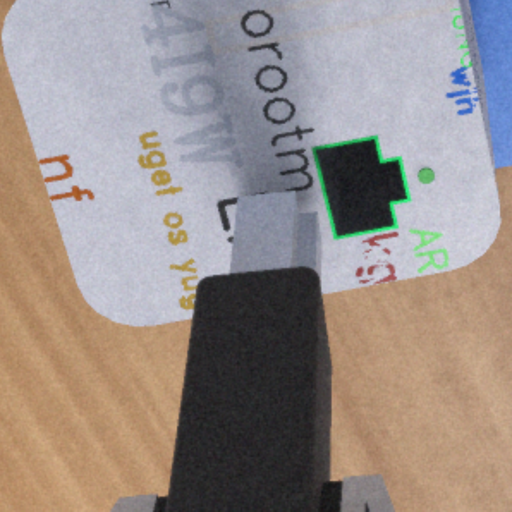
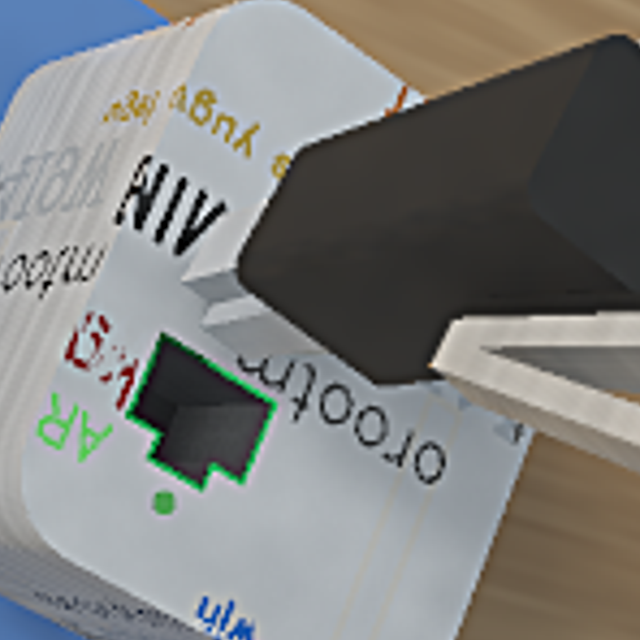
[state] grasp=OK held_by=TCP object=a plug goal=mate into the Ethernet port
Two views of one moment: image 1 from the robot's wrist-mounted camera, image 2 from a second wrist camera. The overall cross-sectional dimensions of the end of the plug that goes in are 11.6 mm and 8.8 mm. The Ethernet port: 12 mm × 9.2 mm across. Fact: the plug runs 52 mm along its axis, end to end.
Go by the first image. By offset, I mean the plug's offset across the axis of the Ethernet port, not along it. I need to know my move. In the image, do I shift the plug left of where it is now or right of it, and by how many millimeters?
Right of it, 9 mm
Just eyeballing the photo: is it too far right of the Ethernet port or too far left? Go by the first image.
It's too far left.
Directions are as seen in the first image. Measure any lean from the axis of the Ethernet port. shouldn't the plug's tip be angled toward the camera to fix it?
no
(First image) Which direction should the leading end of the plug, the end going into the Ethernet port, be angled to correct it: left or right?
right
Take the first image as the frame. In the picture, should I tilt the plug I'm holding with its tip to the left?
No
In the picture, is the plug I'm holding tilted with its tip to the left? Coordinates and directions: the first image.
Yes
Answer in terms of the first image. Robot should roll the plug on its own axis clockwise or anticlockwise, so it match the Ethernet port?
anticlockwise
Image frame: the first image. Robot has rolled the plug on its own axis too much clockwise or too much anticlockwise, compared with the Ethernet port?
clockwise
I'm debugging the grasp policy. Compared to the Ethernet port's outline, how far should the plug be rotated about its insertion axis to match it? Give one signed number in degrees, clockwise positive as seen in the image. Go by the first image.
-6°
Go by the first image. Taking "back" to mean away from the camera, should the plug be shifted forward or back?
forward
